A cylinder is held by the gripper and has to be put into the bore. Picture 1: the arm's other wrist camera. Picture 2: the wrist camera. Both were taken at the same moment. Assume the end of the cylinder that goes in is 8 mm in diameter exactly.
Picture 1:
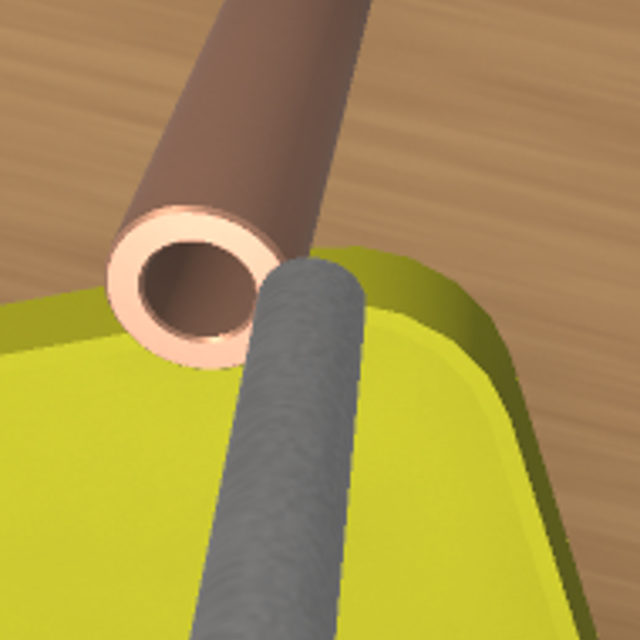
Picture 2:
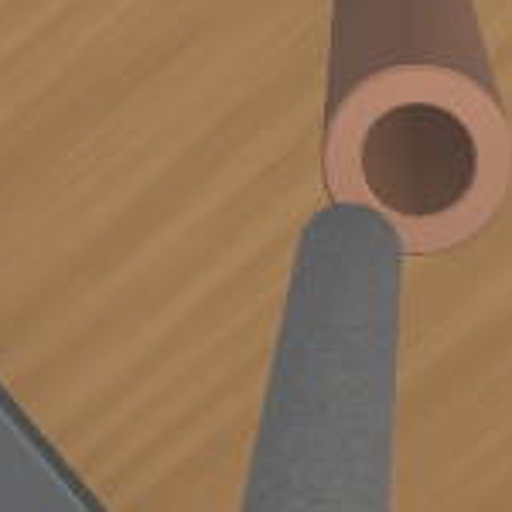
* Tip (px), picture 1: (312, 302)
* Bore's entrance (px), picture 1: (198, 292)
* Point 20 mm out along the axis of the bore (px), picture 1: (131, 482)
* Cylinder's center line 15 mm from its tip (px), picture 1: (290, 447)
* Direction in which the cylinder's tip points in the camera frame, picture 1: [0.10, -0.42, 0.90]
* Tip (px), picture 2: (349, 253)
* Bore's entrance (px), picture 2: (417, 161)
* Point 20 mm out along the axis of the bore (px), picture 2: (429, 274)
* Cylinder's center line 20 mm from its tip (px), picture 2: (331, 392)
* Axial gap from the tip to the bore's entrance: 0.4 mm
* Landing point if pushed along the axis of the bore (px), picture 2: (349, 251)
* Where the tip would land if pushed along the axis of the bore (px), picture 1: (312, 299)
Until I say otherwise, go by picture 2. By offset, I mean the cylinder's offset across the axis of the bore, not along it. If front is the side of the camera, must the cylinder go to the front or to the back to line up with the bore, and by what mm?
To the front, 6.8 mm.
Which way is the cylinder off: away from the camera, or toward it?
away
